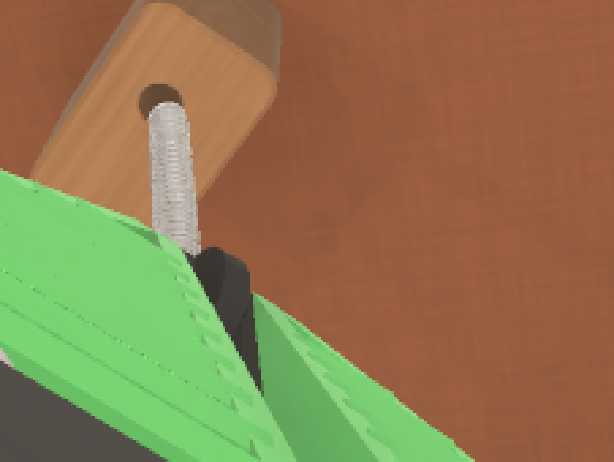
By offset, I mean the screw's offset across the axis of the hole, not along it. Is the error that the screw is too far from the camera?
No

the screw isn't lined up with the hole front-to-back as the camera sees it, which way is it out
forward, toward the camera

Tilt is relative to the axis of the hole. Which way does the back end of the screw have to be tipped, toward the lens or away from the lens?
Toward the lens

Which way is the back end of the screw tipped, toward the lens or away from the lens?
Away from the lens

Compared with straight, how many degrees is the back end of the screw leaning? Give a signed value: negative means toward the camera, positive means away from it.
+2°

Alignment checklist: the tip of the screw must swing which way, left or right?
right

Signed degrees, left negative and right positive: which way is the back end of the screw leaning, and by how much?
+9°

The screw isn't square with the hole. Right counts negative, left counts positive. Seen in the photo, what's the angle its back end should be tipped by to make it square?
9°

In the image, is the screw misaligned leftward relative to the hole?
No

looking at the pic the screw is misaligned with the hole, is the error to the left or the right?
to the right
